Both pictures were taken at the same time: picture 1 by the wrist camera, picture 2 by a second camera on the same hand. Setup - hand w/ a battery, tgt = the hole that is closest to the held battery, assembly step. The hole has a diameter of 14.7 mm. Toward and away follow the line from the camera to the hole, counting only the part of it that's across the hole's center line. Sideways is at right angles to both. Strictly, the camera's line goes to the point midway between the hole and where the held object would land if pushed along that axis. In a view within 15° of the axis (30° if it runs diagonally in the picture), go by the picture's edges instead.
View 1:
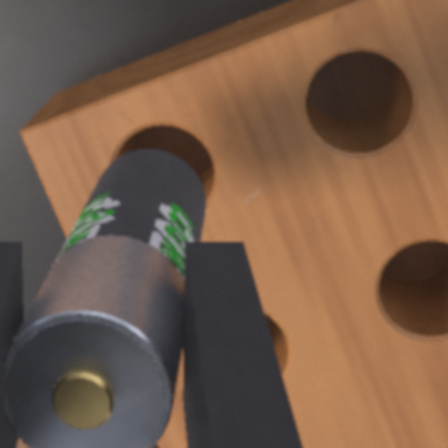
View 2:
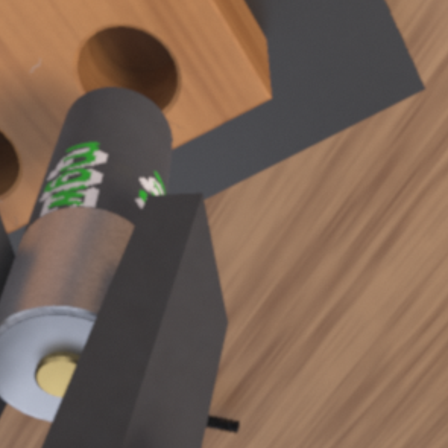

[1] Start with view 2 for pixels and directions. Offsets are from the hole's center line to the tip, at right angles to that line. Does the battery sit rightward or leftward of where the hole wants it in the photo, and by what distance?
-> Rightward, 0.7 mm

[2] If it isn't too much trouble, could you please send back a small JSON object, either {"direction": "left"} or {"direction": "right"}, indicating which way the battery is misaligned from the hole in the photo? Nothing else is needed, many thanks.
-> {"direction": "right"}

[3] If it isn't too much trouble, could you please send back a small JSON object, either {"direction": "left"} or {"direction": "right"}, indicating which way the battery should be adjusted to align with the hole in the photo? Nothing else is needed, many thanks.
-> {"direction": "left"}

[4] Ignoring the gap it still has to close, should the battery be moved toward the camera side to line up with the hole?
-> Yes

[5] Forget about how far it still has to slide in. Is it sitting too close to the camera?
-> No
